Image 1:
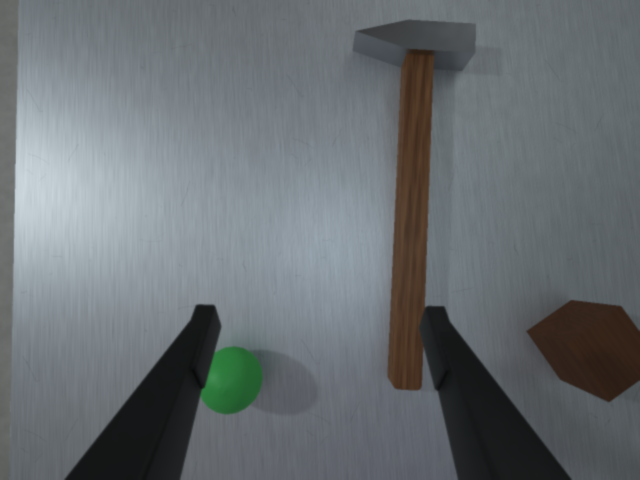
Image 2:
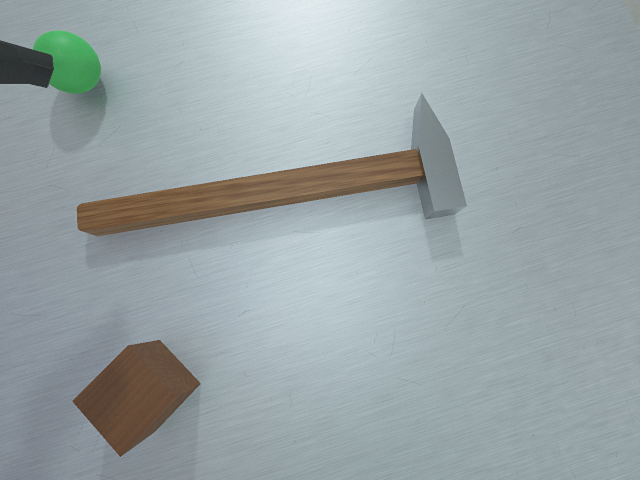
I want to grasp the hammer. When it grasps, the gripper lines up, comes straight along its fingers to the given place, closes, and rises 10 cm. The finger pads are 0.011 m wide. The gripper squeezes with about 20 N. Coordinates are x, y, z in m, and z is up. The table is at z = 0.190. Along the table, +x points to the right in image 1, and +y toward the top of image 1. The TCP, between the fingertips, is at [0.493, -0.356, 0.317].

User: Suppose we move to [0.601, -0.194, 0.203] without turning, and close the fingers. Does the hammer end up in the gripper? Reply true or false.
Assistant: false
